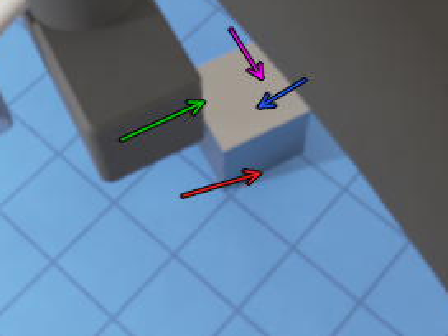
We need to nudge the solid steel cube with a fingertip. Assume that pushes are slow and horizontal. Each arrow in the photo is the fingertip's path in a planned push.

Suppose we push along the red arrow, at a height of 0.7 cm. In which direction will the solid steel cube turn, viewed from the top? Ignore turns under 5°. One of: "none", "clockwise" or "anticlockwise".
anticlockwise
